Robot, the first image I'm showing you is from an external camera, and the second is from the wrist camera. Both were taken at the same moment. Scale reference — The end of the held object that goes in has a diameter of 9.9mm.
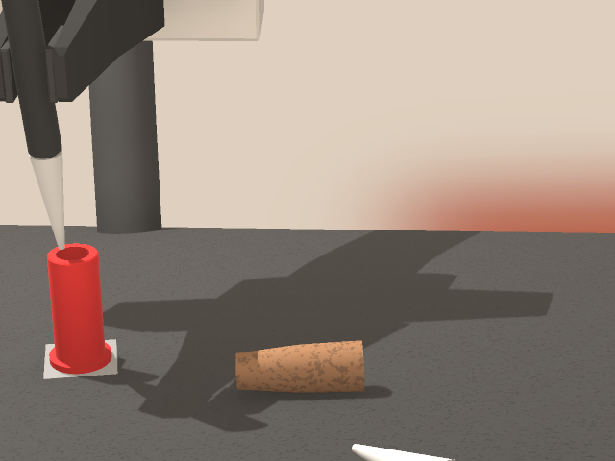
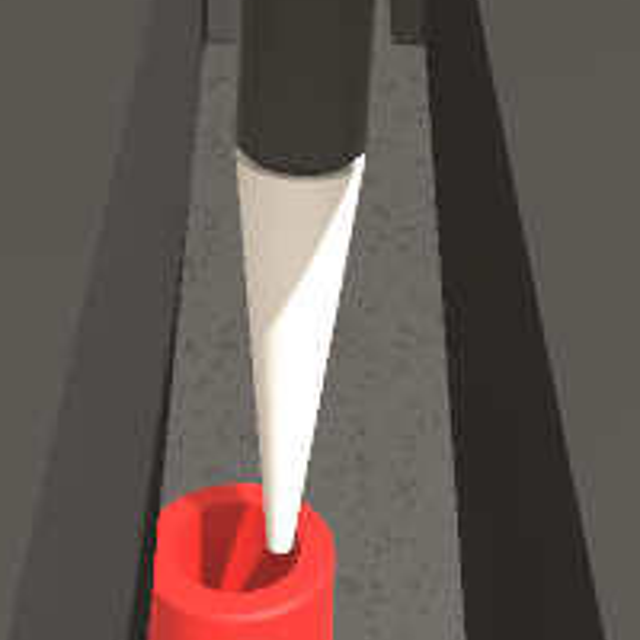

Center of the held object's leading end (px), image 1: [61, 247]
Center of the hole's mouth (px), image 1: [72, 253]
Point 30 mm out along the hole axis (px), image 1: [65, 163]
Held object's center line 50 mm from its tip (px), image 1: [37, 105]
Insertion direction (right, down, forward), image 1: [0.00, 0.92, 0.40]
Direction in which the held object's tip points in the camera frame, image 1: [0.04, 0.84, 0.54]
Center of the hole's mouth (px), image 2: [237, 546]
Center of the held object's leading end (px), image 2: [279, 545]
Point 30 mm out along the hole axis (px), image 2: [235, 240]
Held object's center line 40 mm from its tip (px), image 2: [303, 84]
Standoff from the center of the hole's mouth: 1.3 mm
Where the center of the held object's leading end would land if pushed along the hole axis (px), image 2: [279, 558]
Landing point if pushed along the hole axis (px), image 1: [62, 251]
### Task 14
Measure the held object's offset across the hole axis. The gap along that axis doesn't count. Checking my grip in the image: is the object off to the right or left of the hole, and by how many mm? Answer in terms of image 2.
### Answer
Right, 3.5 mm
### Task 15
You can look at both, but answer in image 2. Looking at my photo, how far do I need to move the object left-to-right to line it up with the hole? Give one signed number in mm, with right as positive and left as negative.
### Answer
-3.5 mm
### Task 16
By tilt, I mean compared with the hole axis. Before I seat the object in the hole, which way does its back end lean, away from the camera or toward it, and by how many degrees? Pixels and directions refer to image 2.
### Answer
Away from the camera, by 9 degrees.
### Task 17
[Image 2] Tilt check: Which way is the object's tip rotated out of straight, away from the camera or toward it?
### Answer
The tip is rotated 9° toward the camera.
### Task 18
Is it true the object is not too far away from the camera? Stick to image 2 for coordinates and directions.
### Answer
Yes
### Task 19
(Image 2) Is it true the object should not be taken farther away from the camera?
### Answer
No
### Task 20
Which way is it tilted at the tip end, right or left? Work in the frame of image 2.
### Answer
left
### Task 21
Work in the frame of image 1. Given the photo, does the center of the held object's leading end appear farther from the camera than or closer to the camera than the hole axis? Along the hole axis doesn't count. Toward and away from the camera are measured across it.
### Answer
Farther
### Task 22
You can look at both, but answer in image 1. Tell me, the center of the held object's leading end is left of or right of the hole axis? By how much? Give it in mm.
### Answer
Left, 3.2 mm
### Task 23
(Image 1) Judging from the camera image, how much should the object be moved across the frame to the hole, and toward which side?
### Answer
3.2 mm toward the right
